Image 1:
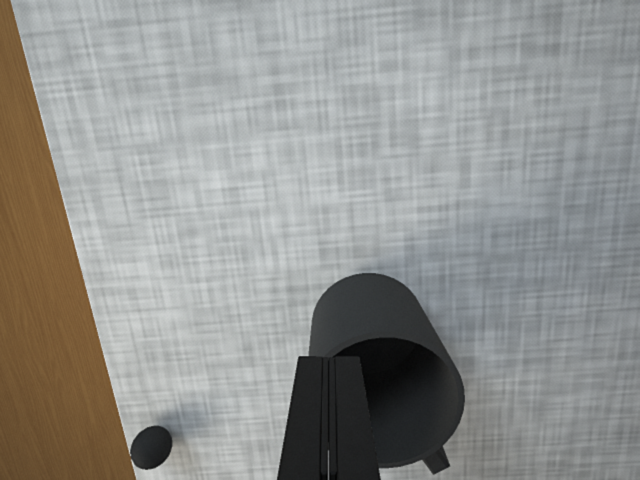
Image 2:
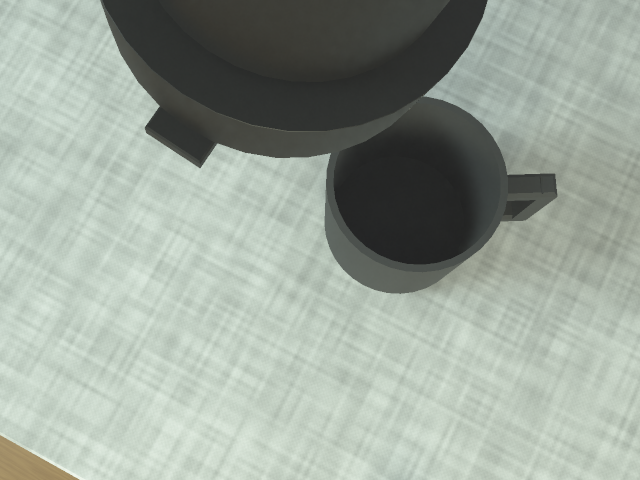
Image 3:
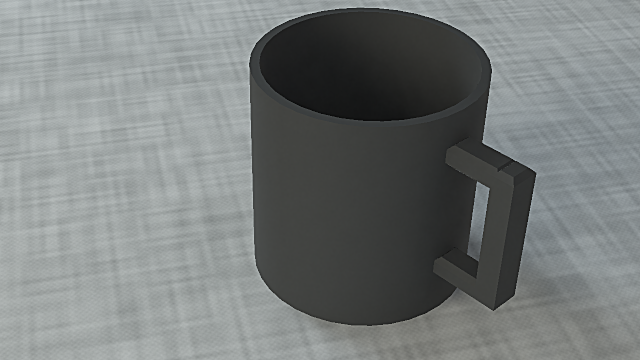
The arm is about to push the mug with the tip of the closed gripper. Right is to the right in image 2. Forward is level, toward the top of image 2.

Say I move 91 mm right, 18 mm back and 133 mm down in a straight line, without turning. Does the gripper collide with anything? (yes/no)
yes
